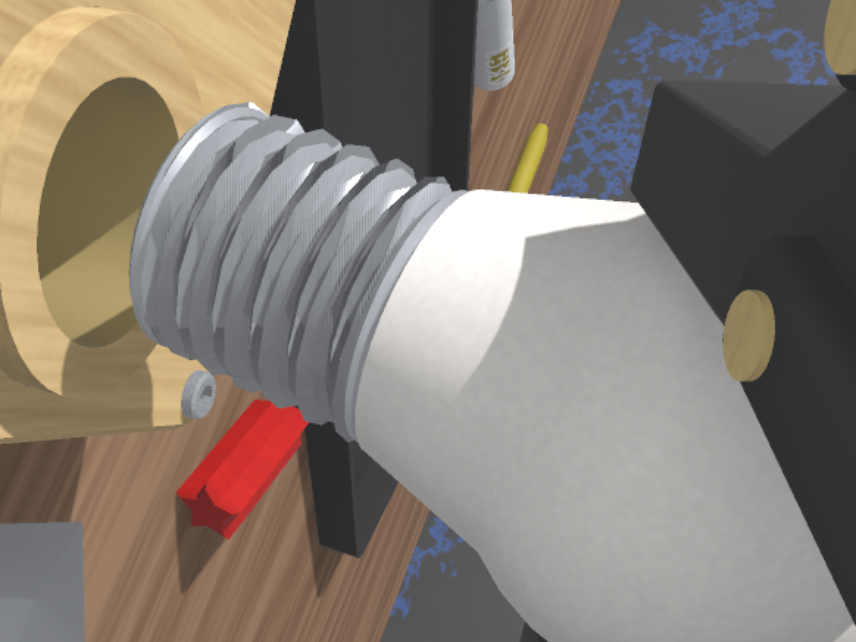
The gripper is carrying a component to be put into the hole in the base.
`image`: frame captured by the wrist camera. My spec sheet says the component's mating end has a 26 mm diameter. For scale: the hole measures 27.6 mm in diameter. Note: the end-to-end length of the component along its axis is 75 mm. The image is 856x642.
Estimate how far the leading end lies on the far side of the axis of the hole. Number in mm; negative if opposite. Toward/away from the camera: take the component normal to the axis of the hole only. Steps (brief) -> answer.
Leading end at (203, 228), hole at (117, 217)
Gap along the axis ≈ 10.1 mm
Pushed straight in, it lands at (118, 207)
Its miss has a component of 0.7 px nearer to the camera
Scale that way ≈ 5.07 px/mm
Offset = 0.7 / 5.07 = 0.1 mm
Answer: -0.1

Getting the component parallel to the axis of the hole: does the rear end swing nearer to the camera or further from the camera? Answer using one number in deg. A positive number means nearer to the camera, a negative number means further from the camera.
-4

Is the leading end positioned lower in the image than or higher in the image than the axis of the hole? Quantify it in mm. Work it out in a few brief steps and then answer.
Leading end at (203, 228), hole at (117, 217)
Gap along the axis ≈ 10.1 mm
Pushed straight in, it lands at (118, 207)
Its miss has a component of 10.3 px toward the top of the picture
Scale that way ≈ 9.89 px/mm
Offset = 10.3 / 9.89 = 1.0 mm
Answer: 1.0 mm higher

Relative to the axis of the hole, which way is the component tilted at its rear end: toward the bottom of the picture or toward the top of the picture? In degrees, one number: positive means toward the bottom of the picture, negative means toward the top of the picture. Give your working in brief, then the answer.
Leading end at (203, 228)
50 mm back along its center line: (671, 434)
If it were straight, that would be at (708, 351)
The difference has a component of 88.7 px toward the bottom of the picture
At about 11.82 px/mm, that's 88.7 / 11.82 = 7.5 mm
Its rear end leans asin(7.5 / 50) = 9° that way, so its leading end points toward the top of the picture
Answer: +9
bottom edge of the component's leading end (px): (166, 337)
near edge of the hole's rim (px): (40, 199)
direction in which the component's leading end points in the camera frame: [-0.83, -0.45, 0.32]
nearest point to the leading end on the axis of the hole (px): (202, 239)
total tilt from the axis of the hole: 9°
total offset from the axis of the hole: 1.0 mm
